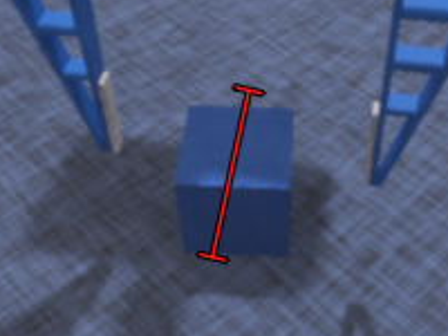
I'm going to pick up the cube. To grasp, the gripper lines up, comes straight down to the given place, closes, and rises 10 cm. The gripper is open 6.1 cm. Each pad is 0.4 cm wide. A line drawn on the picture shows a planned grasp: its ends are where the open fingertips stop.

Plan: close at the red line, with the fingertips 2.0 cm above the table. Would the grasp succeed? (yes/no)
yes
